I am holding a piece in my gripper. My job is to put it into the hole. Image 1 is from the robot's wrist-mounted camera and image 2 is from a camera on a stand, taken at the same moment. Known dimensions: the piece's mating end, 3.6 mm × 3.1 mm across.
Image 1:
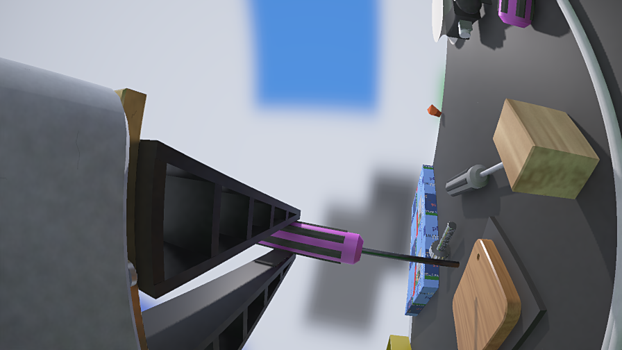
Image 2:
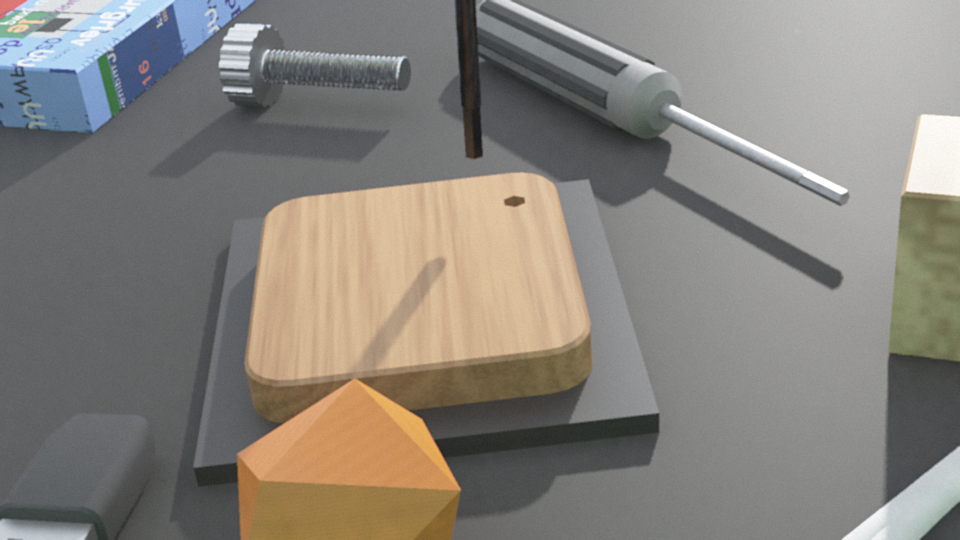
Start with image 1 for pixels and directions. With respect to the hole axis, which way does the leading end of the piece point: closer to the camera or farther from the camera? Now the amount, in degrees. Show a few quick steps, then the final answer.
If it were straight, the piece would be seen about 71° from end-on
It's seen about 70° from end-on
Its tail end leans 71 - 70 = 1° closer to the camera, so its leading end points farther from the camera
So: Farther, 1°
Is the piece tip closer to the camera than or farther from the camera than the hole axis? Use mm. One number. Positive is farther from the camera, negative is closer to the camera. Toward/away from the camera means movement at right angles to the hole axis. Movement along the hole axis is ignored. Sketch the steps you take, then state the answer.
Image 1: leading end at (458, 264), hole at (478, 257)
Image 2: leading end at (474, 155), hole at (514, 201)
Let g be the gap along the axis, d the offset away from image 1's camera, and s the offset downward in image 1
s ≈ 5.0 mm
In image 1 it looks 10.7 mm out along the axis: 0.92 g + 0.39 d - 0.01 s = 10.7
In image 2 it looks -6.4 mm across the axis (right is positive): -0.62 d - 0.78 s = -6.4
Solving: g = 10.0 mm, d = 4.0 mm
So: 4.0
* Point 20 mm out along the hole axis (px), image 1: (445, 254)
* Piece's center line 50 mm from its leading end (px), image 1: (372, 252)
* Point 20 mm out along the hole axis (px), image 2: (505, 101)
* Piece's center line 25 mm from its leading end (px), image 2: (466, 23)
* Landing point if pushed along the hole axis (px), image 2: (479, 204)
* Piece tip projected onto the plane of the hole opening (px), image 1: (474, 265)
